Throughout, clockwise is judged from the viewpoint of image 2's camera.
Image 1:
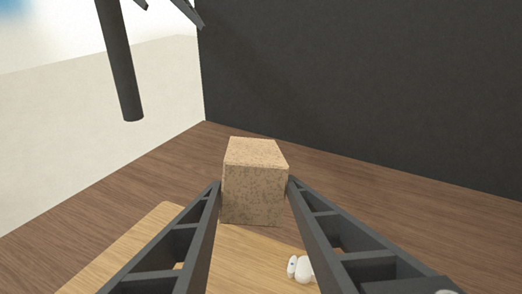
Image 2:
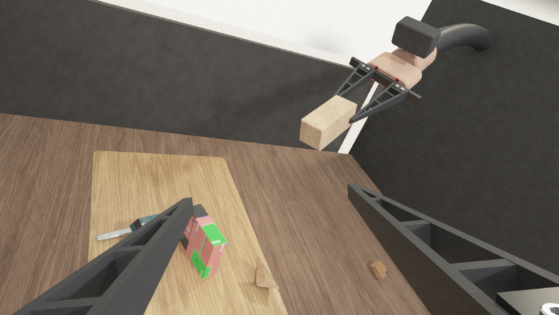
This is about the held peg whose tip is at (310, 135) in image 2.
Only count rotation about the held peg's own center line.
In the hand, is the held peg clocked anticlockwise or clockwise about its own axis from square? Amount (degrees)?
Anticlockwise, 10°

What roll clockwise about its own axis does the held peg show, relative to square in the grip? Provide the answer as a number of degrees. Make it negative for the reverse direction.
-10

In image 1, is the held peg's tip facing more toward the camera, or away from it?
Away
